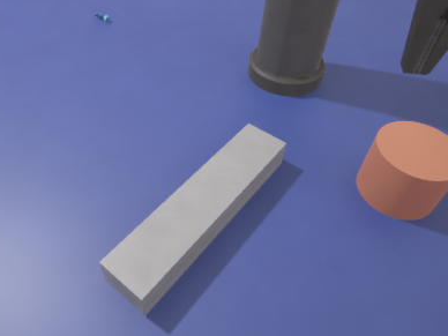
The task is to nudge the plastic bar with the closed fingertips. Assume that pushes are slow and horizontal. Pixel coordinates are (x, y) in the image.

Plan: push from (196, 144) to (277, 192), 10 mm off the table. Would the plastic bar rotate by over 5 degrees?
Yes.
